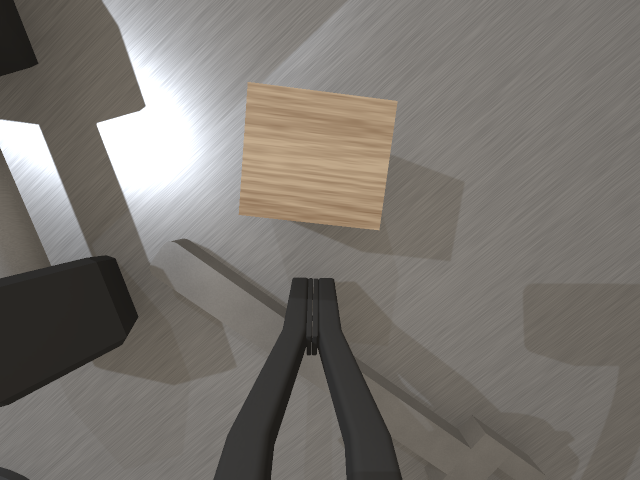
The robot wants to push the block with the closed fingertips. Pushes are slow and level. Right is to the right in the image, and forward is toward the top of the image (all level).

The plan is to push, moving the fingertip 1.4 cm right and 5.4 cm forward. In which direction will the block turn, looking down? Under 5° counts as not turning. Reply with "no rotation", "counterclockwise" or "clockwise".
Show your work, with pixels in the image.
The push goes from (313, 289) to (340, 187).
In the image, it goes mostly up.
The center of mass is at (316, 171). Projected to the push's height, it's at (315, 176).
The push's line passes right of the center of mass.
Pushing up, right of the center of mass, turns it counterclockwise.
Answer: counterclockwise

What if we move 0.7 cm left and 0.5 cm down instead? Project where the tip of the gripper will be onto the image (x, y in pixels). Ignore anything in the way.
(301, 286)

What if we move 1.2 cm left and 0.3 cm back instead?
(291, 294)
